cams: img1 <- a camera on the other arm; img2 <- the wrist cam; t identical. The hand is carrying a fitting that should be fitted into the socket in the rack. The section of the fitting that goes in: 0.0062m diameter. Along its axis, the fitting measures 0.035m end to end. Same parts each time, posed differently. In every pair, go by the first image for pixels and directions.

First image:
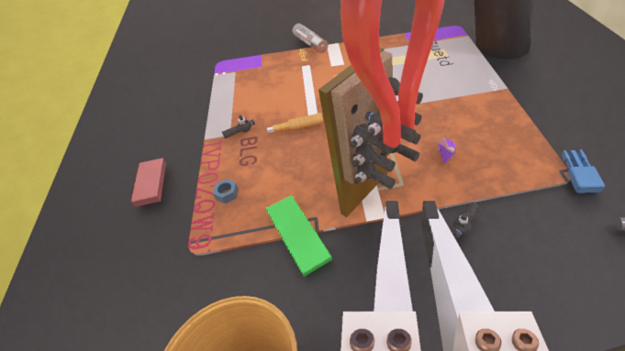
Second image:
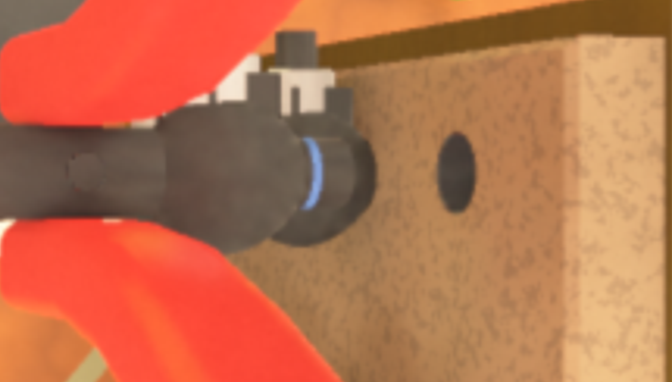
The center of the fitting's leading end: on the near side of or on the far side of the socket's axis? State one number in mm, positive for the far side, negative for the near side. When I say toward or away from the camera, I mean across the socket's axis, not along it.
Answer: 0

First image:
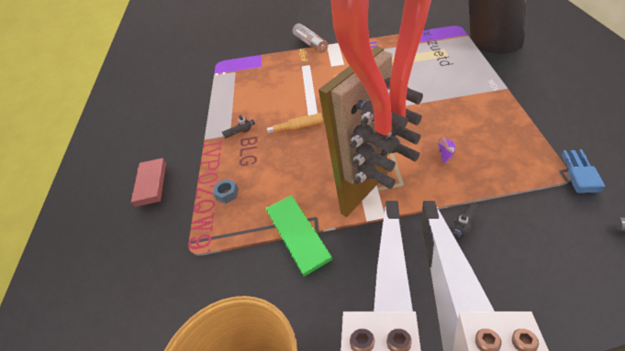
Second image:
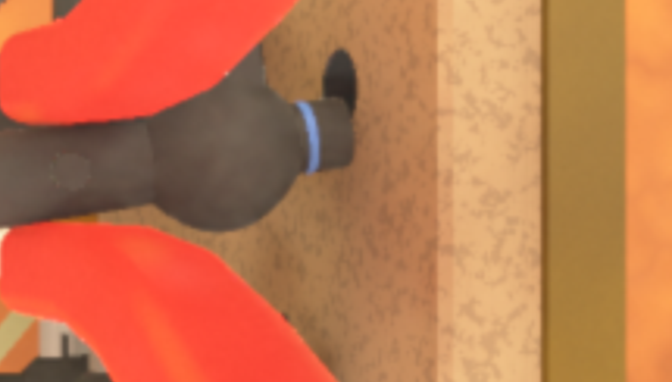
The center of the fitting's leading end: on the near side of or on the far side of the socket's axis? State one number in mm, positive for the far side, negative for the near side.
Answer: 1

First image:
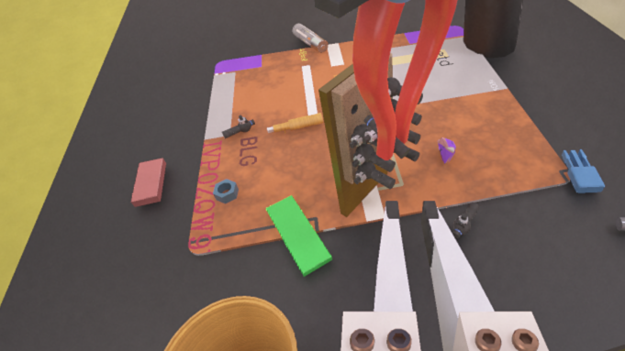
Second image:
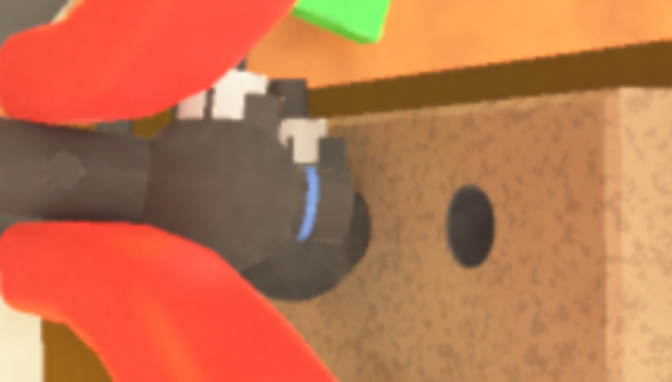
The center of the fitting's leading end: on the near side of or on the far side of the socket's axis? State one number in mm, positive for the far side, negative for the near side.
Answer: 0
